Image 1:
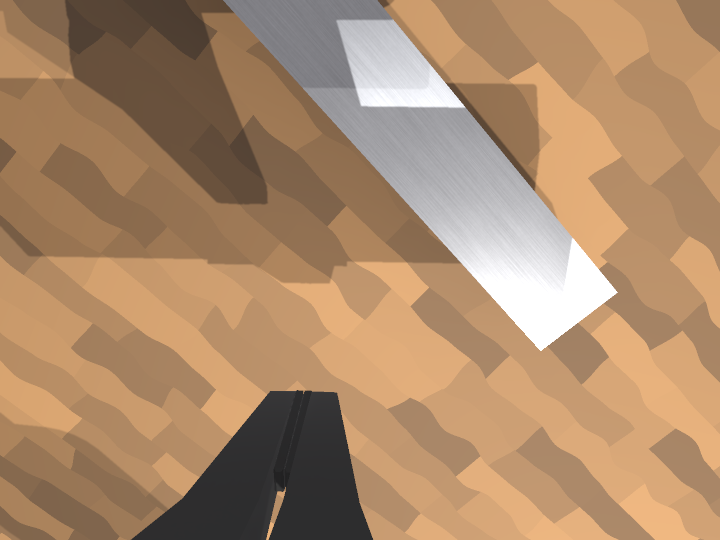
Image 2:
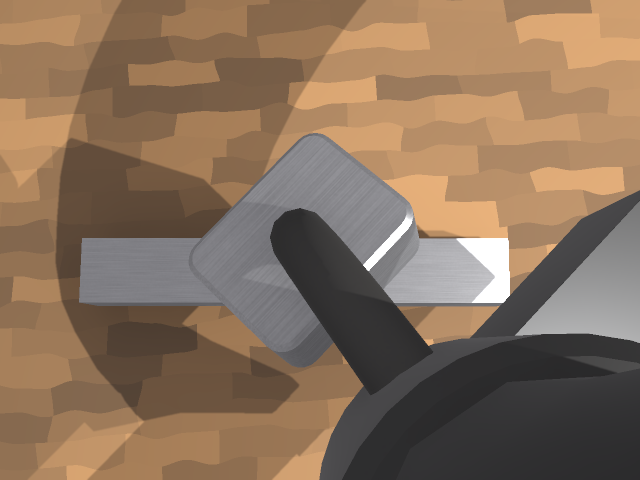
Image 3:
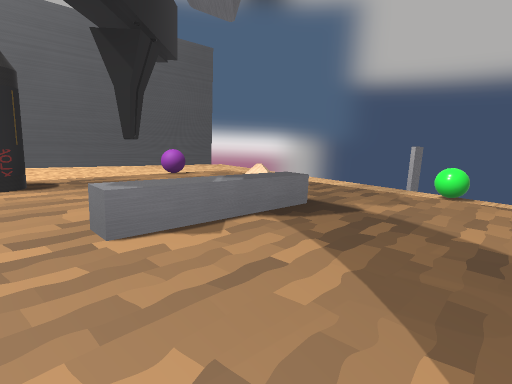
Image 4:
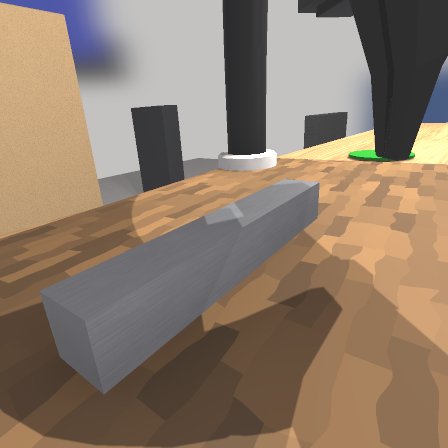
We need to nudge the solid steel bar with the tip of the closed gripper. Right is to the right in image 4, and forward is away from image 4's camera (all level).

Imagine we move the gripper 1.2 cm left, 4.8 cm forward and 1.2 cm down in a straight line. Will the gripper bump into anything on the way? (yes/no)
no
